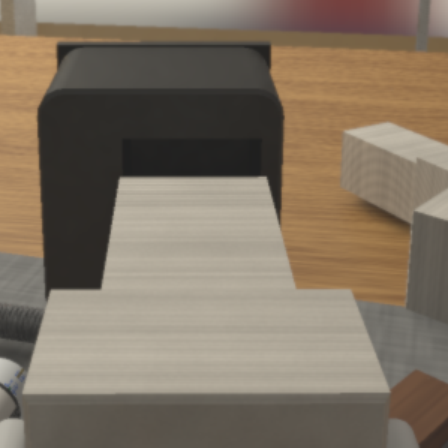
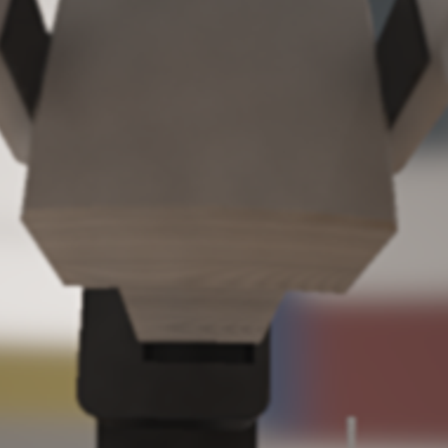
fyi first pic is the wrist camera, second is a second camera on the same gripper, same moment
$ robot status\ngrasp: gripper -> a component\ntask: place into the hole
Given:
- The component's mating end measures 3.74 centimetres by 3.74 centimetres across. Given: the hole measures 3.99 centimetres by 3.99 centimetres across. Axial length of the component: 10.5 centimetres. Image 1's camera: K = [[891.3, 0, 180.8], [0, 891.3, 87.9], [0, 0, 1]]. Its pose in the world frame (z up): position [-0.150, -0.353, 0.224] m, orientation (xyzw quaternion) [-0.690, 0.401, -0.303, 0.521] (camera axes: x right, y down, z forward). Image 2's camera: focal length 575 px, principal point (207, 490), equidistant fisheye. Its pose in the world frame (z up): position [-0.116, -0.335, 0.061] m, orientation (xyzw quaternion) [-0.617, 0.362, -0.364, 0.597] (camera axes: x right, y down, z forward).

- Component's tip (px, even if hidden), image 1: (192, 242)
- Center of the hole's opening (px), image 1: (191, 203)
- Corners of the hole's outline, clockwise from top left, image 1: (121, 138), (261, 138), (258, 265), (124, 265)
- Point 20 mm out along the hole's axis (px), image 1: (192, 232)
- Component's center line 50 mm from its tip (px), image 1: (197, 347)
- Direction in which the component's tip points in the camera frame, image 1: [-0.01, -0.27, 0.96]
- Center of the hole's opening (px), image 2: (199, 309)
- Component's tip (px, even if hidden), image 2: (200, 285)
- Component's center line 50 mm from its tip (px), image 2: (204, 217)
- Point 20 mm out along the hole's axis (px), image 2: (200, 292)
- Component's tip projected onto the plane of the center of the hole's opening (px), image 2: (199, 308)
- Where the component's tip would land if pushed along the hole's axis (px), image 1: (191, 202)

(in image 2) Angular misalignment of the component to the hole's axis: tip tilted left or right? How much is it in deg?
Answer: 0 deg
